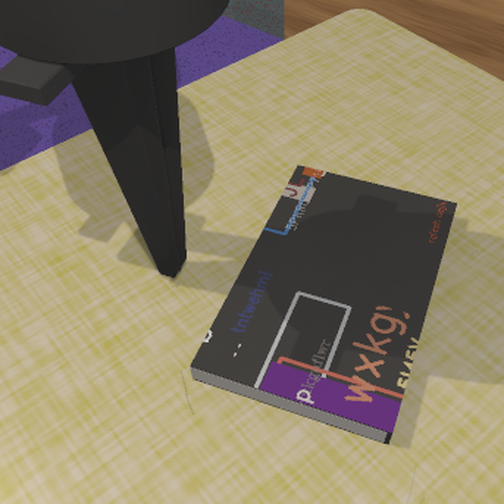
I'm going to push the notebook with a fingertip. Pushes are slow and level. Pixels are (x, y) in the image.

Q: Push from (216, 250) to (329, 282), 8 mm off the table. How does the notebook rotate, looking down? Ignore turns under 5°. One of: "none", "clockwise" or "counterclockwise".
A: none
